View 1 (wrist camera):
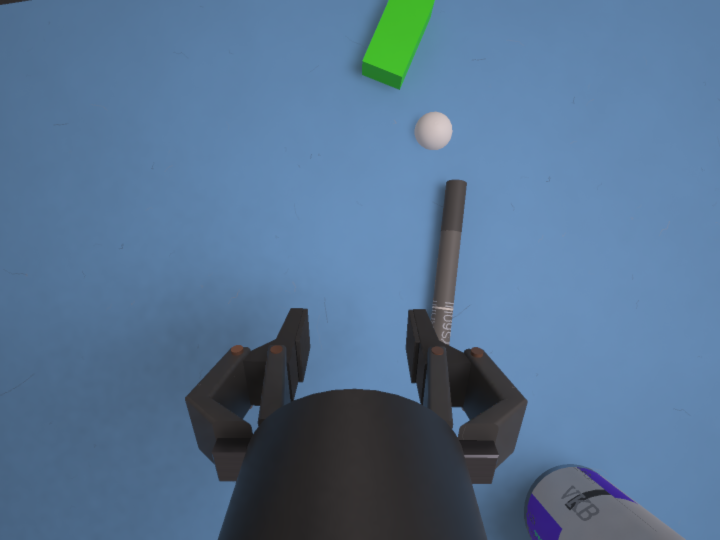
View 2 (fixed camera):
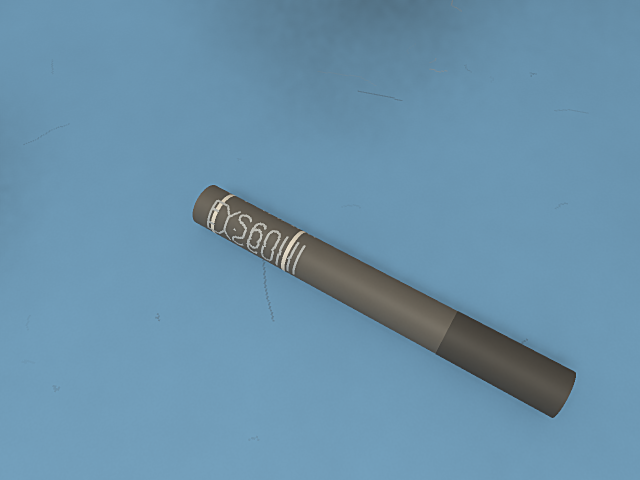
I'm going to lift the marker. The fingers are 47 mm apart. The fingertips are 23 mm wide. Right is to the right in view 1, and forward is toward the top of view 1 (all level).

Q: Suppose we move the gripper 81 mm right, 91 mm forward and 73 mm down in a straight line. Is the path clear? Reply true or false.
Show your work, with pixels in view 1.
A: Path of the gripper's tip: [358, 328] to [474, 186]
Height above the table: 116 mm to 43 mm
Nothing is in the way.
Answer: true
